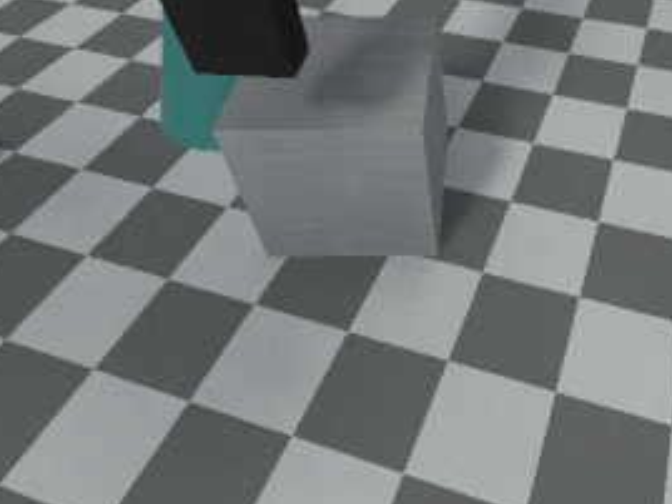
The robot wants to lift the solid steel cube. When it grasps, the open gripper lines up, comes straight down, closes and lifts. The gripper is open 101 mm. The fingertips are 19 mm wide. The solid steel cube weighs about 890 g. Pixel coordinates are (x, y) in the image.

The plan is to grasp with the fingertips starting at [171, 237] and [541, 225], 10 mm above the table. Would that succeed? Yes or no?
Yes
